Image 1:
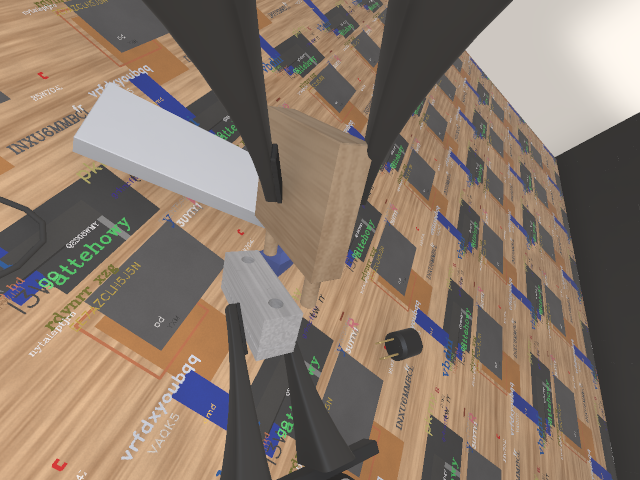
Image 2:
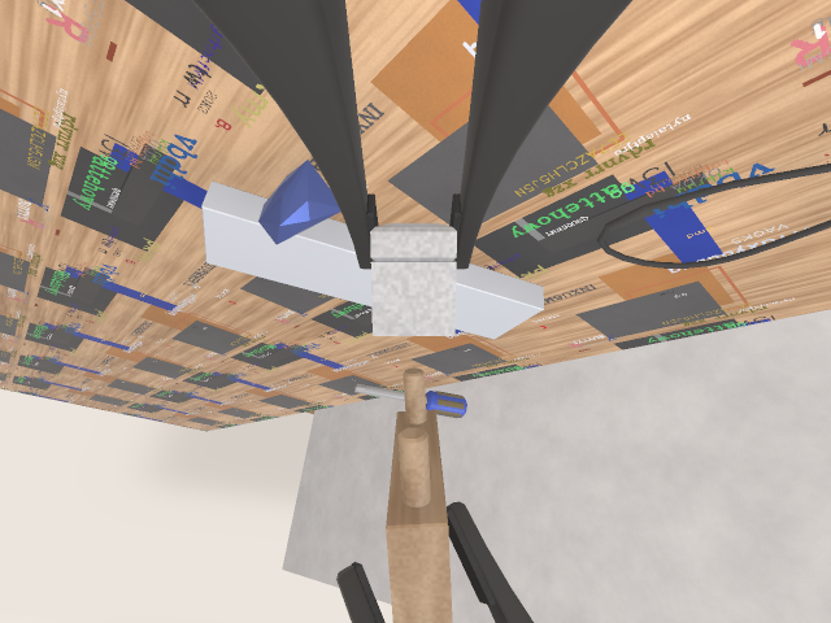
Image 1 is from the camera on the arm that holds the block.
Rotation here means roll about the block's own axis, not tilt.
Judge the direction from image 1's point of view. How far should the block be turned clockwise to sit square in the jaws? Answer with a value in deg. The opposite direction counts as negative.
30
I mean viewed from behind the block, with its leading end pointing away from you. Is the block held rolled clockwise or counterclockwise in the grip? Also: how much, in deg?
Counterclockwise, 30°
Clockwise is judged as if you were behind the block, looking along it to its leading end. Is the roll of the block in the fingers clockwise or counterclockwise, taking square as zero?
Counterclockwise
